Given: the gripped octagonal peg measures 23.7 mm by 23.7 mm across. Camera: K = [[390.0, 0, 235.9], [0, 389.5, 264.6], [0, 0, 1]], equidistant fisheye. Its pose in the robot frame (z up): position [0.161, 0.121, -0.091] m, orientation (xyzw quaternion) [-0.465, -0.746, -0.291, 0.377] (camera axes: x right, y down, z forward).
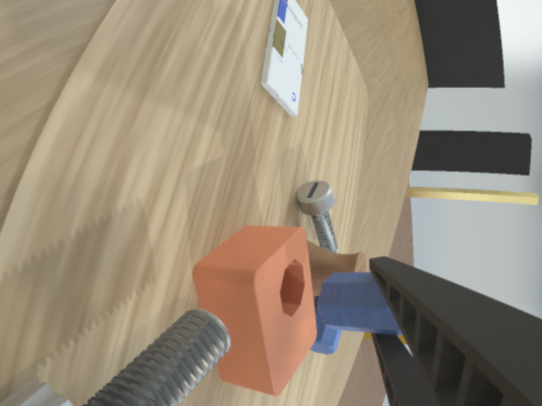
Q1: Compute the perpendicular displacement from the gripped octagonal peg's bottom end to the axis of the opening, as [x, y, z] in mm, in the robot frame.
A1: [-1.3, -8.1, 0.0]
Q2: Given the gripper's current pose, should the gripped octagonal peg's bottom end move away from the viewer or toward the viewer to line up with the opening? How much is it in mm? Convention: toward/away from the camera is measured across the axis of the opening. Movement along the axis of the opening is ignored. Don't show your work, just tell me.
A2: toward, 7.3 mm
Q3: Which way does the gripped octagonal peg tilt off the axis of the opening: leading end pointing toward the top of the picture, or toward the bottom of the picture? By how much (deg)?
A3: down, 4.4 deg
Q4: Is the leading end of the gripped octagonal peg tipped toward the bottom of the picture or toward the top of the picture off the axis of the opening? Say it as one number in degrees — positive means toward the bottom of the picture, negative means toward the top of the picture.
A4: +4.4
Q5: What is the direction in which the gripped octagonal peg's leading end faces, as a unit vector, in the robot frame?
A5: [0.00, 0.26, -0.97]
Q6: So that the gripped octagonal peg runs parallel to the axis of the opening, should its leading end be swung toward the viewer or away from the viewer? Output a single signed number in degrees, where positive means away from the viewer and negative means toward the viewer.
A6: -14.3
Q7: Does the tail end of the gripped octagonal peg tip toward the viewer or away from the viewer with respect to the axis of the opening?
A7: toward
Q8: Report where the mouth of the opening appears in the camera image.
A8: [293, 288]
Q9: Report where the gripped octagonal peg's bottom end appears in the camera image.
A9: [332, 301]
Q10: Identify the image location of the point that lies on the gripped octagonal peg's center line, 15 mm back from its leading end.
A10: [361, 302]
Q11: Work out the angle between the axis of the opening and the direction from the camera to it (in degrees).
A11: 65.6 deg
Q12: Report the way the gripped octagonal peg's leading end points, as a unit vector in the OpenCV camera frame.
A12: [-0.68, 0.02, 0.73]
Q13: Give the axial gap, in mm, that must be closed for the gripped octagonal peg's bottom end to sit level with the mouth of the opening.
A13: 16.7 mm
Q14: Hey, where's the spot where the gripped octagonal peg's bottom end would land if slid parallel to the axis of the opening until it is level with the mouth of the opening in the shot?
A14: [298, 296]
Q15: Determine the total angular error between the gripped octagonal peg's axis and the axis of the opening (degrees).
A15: 14.9 deg
